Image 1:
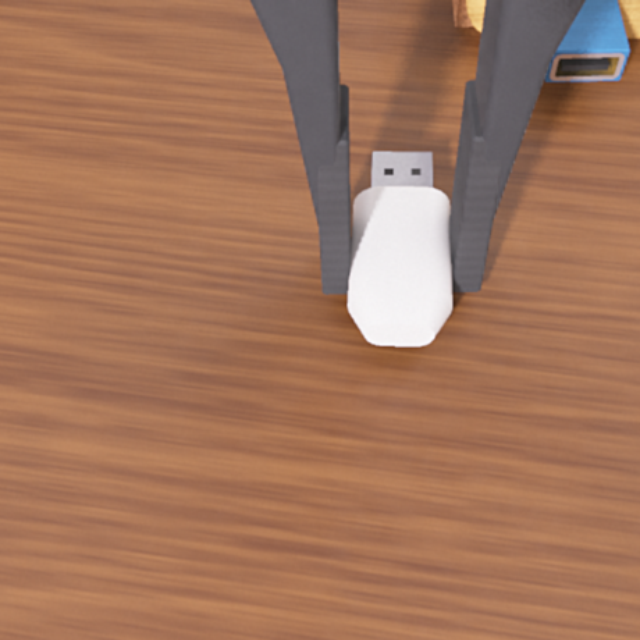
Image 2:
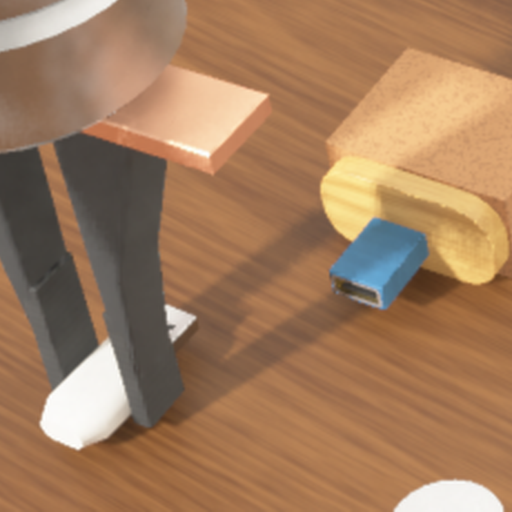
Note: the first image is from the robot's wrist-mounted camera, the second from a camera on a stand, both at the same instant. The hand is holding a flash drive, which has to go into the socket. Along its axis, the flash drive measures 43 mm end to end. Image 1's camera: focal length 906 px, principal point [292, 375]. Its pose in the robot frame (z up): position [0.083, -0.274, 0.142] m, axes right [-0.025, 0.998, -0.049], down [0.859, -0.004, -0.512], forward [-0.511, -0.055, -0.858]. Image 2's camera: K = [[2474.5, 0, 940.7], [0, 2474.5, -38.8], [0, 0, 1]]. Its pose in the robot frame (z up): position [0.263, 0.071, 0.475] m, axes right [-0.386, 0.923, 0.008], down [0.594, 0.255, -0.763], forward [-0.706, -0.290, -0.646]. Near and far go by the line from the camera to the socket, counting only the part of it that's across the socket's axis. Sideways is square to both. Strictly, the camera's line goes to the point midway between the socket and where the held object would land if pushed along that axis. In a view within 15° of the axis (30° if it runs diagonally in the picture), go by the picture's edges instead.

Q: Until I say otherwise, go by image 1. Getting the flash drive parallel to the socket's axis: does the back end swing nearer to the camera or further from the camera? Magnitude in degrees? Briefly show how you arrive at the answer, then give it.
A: If it were straight, the flash drive would be seen about 46° from end-on
It's seen about 44° from end-on
Its back end leans 46 - 44 = 2° nearer to the camera, so its tip points further from the camera
So: further, 2 degrees
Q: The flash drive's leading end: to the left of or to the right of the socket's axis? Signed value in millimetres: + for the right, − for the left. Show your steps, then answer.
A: Tip at [402, 159], socket at [586, 67]
Gap along the axis ≈ 21.5 mm
Pushed straight in, it lands at [398, 85]
Its miss has a component of 189.6 px to the left
Scale that way ≈ 4.94 px/mm
Offset = 189.6 / 4.94 = 38.4 mm
So: -38.4
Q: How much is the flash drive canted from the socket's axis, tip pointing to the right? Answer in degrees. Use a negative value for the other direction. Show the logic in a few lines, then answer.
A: Tip at [402, 159]
30 mm back along its center line: [400, 276]
If it were straight, that would be at [408, 280]
The difference has a component of 6.9 px to the left
At about 5.47 px/mm, that's 6.9 / 5.47 = 1.3 mm
Its back end leans asin(1.3 / 30) = 2° that way, so its tip points to the right
So: +2
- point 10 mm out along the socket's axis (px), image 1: [593, 101]
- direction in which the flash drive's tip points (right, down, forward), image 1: [0.08, -0.84, 0.53]
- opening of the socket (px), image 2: [356, 291]
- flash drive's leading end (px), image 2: [179, 314]
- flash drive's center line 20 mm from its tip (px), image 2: [125, 368]
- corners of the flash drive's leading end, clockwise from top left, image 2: [158, 301], [196, 316], [200, 328], [161, 313]
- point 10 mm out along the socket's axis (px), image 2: [334, 318]
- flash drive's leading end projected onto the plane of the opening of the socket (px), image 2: [229, 256]
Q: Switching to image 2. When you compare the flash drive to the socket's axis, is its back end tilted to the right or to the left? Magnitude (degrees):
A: left, 3 degrees
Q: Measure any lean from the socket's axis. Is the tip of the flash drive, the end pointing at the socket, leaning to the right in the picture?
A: Yes
